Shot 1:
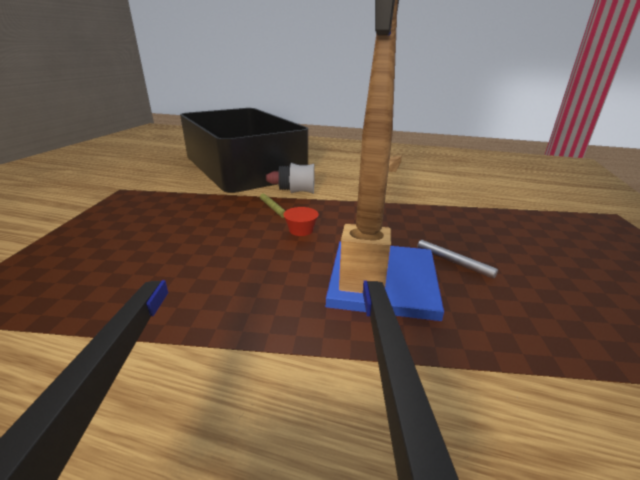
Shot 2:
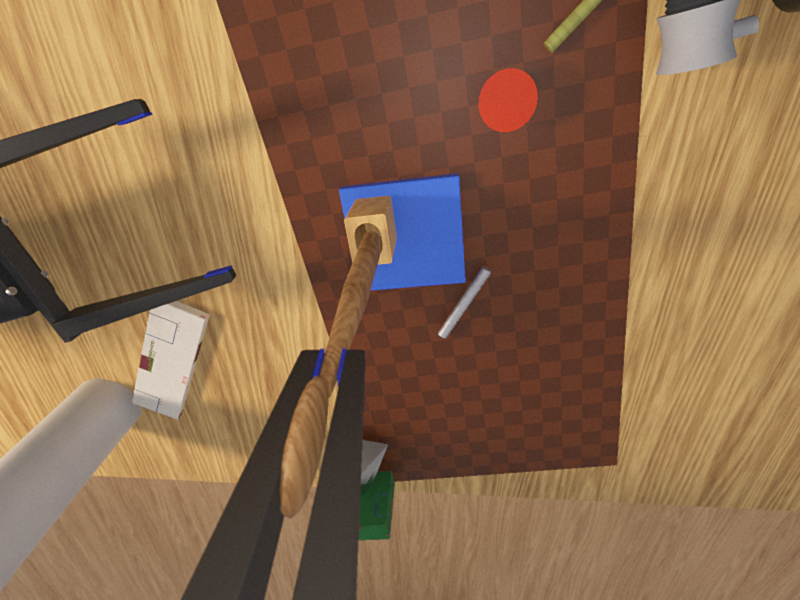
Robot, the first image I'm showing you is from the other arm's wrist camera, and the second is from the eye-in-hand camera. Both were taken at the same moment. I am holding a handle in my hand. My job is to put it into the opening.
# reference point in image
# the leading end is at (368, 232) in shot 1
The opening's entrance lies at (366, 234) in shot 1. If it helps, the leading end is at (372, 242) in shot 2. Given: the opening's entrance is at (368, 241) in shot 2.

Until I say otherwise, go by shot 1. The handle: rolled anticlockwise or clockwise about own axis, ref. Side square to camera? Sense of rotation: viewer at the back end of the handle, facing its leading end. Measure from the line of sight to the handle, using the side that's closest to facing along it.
Clockwise
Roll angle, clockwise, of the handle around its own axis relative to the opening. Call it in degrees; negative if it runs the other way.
+7
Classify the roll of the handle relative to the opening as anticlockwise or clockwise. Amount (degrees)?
Clockwise, 7 deg
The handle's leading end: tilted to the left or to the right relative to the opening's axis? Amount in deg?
0 deg
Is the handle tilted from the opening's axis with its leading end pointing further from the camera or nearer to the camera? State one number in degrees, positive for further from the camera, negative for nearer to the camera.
0
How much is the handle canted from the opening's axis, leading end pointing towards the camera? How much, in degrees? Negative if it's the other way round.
0
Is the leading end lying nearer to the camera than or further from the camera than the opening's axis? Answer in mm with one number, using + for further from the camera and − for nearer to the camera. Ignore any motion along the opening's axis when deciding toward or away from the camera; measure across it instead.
+2.3
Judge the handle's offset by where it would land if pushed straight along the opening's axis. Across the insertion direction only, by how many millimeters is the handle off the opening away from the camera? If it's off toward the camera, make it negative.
+2.3 mm
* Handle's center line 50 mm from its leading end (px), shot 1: (375, 153)
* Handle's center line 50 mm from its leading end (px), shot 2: (359, 282)
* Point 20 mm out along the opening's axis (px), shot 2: (363, 255)
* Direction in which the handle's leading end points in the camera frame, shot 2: [0.07, -0.49, 0.87]
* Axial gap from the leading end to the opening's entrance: 0.2 mm
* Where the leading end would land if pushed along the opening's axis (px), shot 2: (372, 242)
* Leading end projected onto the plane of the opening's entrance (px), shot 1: (368, 232)
